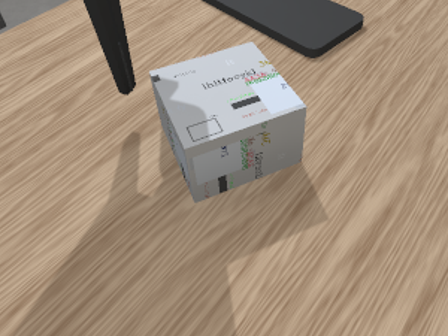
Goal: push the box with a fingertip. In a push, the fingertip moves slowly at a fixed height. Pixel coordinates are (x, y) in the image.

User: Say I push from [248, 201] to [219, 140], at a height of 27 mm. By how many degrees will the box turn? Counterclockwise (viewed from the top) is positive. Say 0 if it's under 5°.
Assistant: -8
